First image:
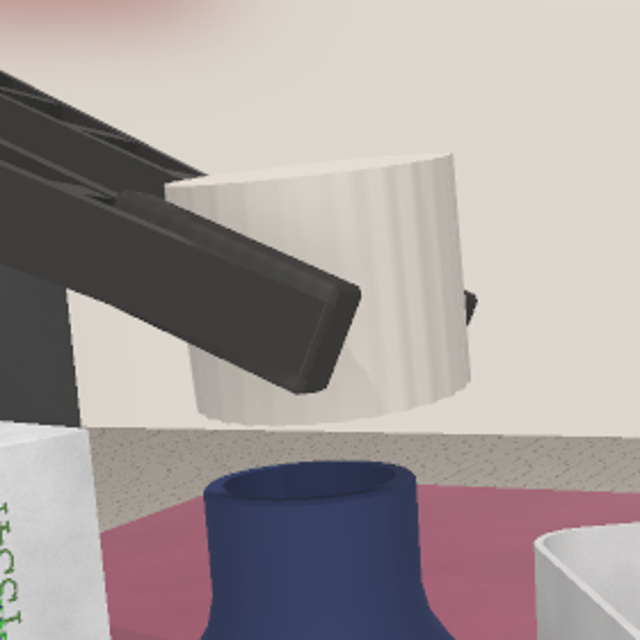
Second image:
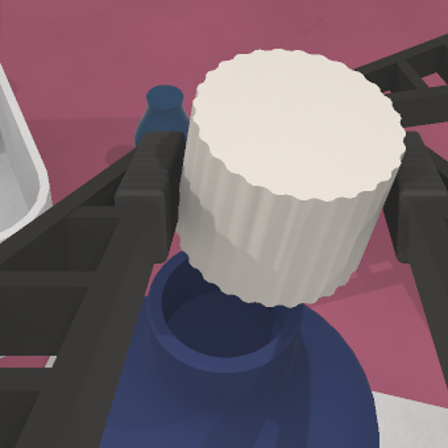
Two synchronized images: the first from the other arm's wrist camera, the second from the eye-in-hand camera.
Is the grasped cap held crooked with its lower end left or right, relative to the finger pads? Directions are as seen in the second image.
left
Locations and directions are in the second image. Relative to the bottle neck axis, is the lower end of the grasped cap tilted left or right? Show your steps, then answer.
Lower end at [270, 224]
20 mm back along its center line: [299, 124]
If it were straight, that would be at [282, 122]
The difference has a component of 16.3 px right
At about 7.97 px/mm, that's 16.3 / 7.97 = 2.0 mm
Its top leans asin(2.0 / 20) = 6° that way, so its lower end points left
Answer: left
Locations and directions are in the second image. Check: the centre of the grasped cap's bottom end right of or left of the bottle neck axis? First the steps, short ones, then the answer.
Lower end at [270, 224], bottle neck at [225, 299]
Gap along the axis ≈ 10.1 mm
Pushed straight on, it lands at [265, 268]
Its miss has a component of 36.3 px right
Scale that way ≈ 6.8 px/mm
Offset = 36.3 / 6.8 = 5.3 mm
Answer: right
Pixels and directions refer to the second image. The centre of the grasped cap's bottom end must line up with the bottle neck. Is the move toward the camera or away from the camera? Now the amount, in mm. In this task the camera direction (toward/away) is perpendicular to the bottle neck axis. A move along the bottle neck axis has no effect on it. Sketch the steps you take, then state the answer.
The second image: lower end at [270, 224], bottle neck at [225, 299]
The first image: lower end at [333, 390], bottle neck at [309, 479]
Let g be the gap along the axis, d the offset away from the second image's camera, and s the offset to the right in the second image
s ≈ 5.3 mm
In the second image it looks 10.6 mm out along the axis: 0.57 g + 0.82 d - 0.03 s = 10.6
In the first image it looks 8.5 mm out along the axis: 0.98 g - 0.09 d - 0.17 s = 8.5
Solving: g = 10.1 mm, d = 6.1 mm
Answer: 6.1 mm toward
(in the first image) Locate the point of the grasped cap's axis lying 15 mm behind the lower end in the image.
[316, 236]
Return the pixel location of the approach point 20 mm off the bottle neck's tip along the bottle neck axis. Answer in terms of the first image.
[296, 287]
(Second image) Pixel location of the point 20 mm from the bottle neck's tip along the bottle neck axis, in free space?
[232, 208]
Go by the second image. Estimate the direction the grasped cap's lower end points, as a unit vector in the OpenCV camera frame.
[-0.19, 0.74, 0.65]
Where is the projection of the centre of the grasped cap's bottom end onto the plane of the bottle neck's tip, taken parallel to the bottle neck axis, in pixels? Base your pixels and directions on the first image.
[340, 491]
